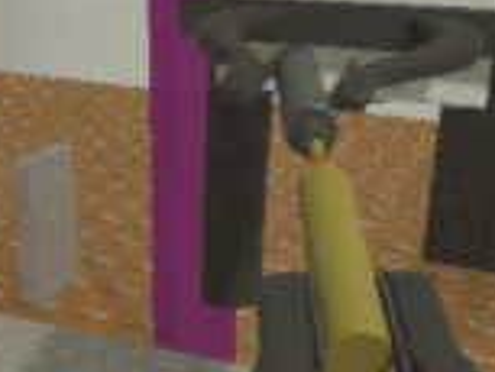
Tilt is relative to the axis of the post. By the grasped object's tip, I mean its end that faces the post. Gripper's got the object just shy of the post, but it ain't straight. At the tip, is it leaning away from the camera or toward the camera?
Toward
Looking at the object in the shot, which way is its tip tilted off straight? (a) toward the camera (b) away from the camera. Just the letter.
a
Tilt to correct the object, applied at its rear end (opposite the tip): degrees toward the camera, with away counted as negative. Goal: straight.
6.6°
